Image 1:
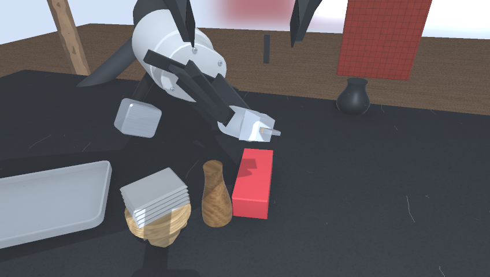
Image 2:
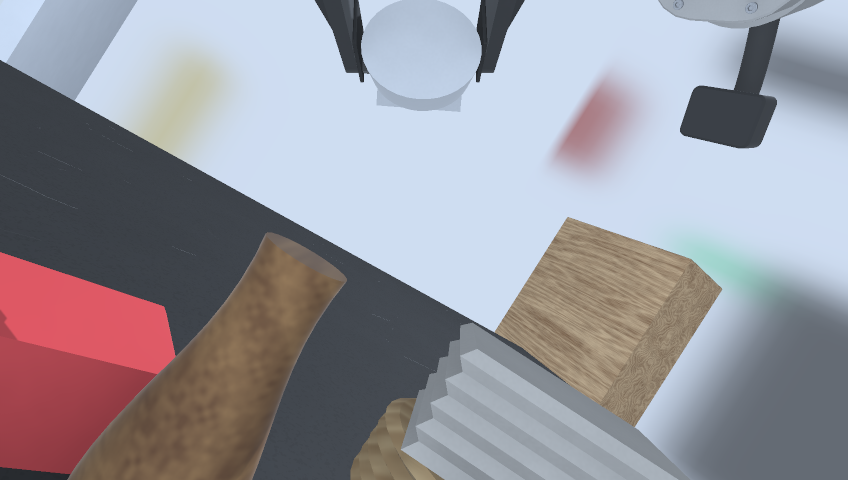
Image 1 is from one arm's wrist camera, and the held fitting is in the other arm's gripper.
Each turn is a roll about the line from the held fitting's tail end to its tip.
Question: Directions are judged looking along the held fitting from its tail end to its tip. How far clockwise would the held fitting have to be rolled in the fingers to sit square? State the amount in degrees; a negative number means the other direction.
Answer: -4.4
